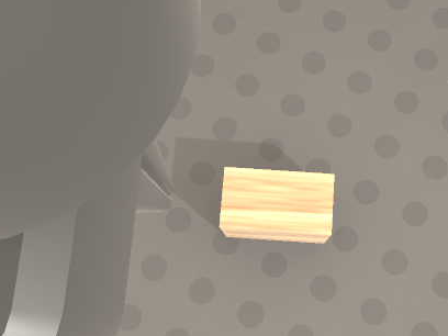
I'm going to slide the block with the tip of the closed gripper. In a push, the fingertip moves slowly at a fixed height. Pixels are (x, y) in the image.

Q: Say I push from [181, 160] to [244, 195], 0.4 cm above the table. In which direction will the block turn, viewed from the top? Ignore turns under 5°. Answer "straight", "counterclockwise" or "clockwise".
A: straight
